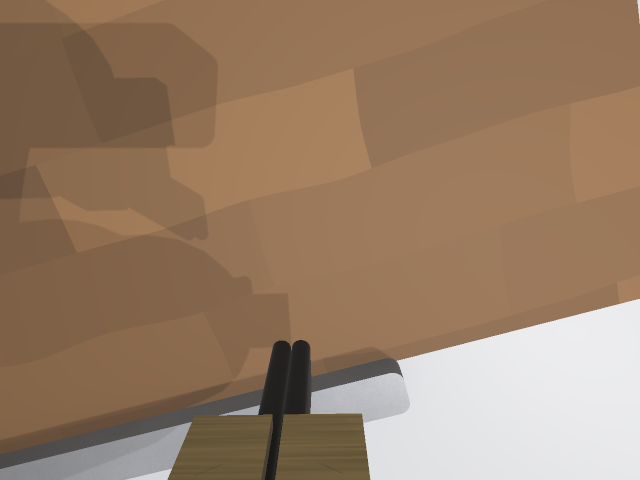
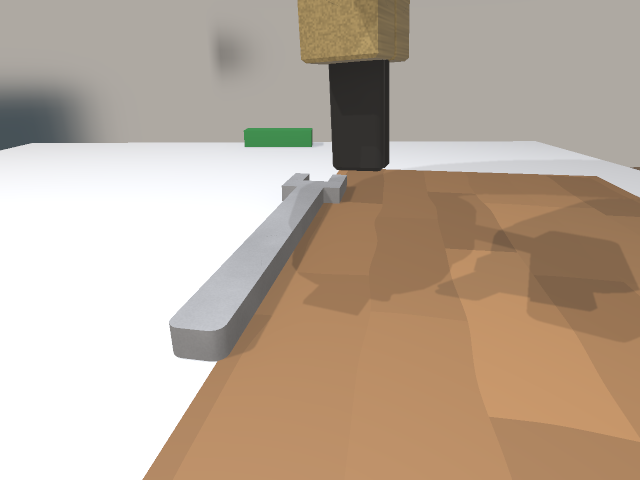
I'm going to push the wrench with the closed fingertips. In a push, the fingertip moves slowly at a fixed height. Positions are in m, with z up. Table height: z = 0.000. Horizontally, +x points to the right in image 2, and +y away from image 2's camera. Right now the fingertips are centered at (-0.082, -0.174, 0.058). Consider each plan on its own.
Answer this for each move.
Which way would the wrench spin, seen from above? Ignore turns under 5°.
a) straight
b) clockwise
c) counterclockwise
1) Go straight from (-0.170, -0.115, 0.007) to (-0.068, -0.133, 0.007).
c
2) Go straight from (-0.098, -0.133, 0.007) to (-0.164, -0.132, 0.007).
b
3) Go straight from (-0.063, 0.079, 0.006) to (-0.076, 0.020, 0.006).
a
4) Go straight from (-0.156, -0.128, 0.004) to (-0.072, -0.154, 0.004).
c
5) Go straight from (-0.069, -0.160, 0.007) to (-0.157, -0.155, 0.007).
b
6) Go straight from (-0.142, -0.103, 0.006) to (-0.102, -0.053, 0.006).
a
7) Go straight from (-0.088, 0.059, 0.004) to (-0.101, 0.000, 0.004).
a
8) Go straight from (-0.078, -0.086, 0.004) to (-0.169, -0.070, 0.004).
b
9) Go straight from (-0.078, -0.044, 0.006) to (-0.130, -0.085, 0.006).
a
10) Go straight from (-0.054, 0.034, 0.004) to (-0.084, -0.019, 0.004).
a
